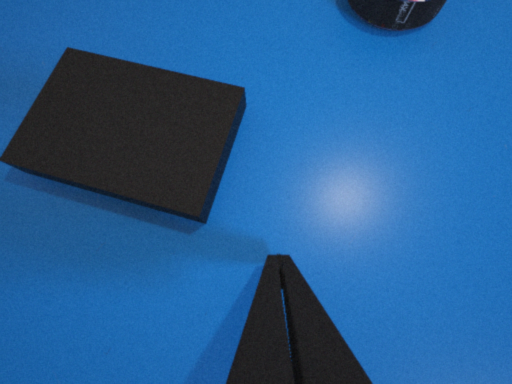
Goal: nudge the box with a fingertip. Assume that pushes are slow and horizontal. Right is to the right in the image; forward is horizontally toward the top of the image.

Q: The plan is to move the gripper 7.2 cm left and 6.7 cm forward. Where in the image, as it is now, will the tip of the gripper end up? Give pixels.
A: (173, 165)

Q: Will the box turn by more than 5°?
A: No

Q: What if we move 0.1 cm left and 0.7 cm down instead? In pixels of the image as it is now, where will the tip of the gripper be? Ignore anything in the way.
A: (275, 263)

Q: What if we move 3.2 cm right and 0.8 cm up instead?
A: (332, 262)

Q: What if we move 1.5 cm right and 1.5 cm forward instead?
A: (301, 239)

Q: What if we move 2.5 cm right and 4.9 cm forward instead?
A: (314, 188)
